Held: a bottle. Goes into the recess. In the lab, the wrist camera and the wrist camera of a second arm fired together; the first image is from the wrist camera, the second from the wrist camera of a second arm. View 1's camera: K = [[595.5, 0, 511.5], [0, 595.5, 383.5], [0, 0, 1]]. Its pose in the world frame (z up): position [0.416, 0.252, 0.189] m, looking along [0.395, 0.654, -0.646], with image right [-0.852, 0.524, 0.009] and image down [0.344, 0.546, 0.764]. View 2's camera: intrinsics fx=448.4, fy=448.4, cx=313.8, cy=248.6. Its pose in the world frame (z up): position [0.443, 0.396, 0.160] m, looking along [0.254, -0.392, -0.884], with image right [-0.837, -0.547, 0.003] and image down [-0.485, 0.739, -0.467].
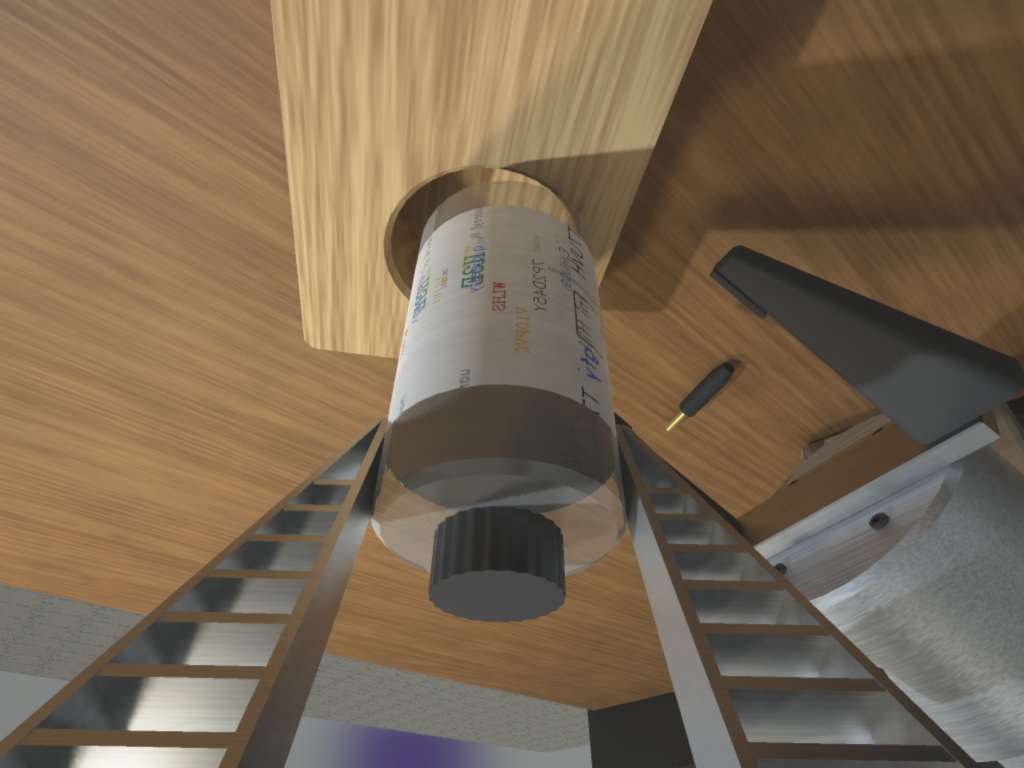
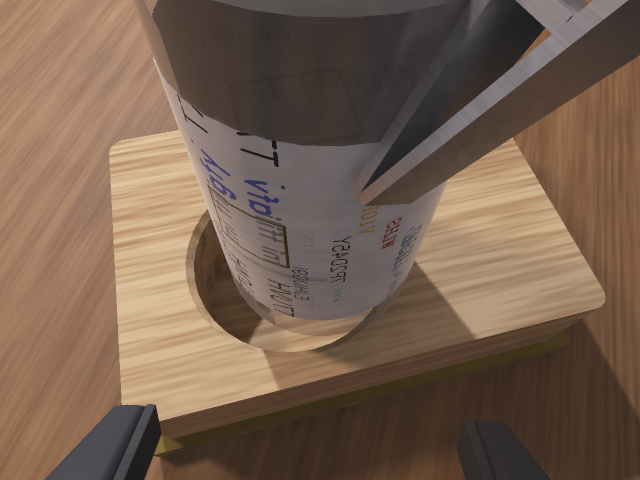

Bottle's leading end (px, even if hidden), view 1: (506, 254)
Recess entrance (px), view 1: (485, 258)
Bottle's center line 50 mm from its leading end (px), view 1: (503, 382)
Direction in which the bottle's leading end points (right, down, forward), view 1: [0.01, -0.76, 0.65]
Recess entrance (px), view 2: (290, 254)
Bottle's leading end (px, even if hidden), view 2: (319, 253)
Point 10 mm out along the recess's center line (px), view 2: (288, 238)
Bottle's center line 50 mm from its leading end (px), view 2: (322, 125)
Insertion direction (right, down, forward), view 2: [0.00, 0.47, 0.88]
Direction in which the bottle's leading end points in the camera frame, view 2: [0.00, 0.49, 0.87]
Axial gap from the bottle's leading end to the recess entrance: 7 mm
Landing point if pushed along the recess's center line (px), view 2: (319, 263)
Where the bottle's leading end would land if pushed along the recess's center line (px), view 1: (506, 240)
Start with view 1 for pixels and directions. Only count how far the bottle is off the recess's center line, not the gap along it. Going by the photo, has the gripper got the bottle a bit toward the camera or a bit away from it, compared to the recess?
A bit toward the camera, 7 mm.
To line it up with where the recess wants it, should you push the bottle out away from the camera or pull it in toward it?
Push out
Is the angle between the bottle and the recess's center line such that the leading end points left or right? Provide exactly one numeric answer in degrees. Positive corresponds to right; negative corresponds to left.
1.2
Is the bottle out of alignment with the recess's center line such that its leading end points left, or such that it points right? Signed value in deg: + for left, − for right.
-1.2
